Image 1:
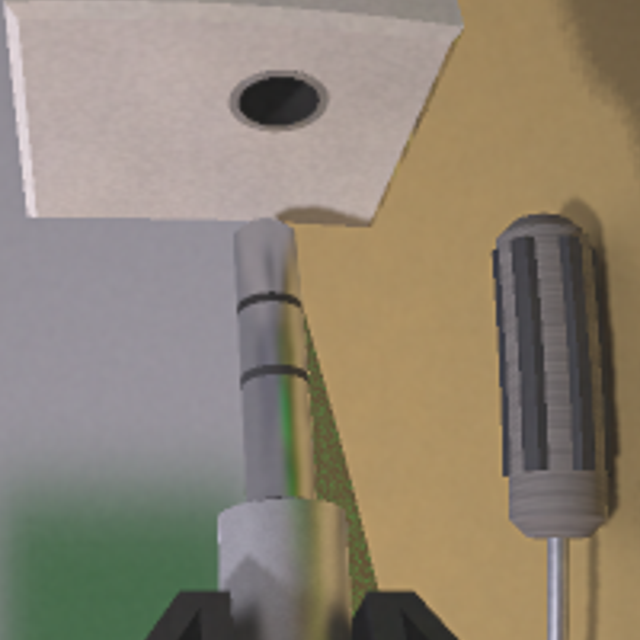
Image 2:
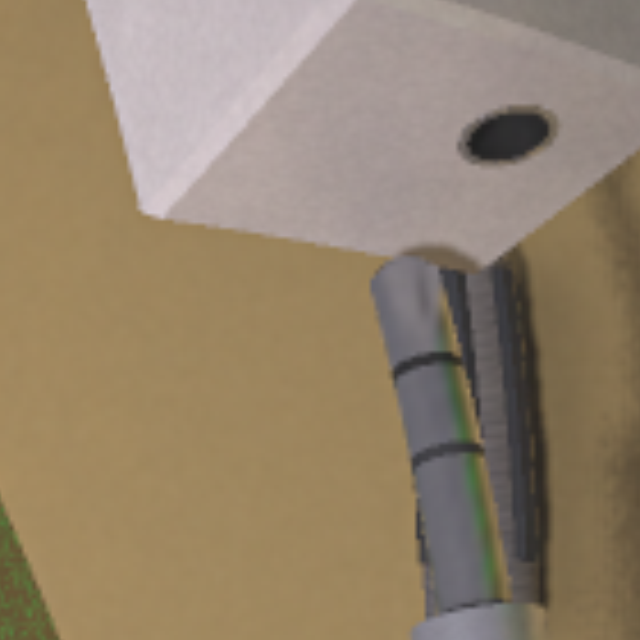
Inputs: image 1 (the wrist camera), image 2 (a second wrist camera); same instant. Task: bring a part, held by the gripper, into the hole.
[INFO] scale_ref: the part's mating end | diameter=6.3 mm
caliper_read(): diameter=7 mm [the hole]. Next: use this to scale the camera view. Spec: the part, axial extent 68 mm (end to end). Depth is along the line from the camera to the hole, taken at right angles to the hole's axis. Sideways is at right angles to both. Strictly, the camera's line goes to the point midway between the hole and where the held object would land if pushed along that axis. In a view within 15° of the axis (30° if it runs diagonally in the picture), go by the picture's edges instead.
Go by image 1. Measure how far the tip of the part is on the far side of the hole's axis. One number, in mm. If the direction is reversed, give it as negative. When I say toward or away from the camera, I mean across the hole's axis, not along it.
+17
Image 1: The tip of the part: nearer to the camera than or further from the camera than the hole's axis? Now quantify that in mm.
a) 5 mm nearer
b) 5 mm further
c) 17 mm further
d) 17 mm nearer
c
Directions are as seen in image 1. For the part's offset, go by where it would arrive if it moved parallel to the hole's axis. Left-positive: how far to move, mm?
-2 mm
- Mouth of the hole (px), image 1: (278, 101)
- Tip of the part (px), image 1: (264, 229)
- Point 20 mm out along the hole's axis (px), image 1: (297, 301)
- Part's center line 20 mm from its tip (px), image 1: (276, 413)
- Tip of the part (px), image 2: (401, 268)
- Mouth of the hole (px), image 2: (508, 136)
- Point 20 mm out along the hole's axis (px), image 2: (584, 384)
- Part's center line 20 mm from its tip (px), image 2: (455, 498)
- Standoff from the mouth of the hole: 2 mm
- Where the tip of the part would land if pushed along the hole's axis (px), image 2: (394, 244)
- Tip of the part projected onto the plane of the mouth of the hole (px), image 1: (262, 211)
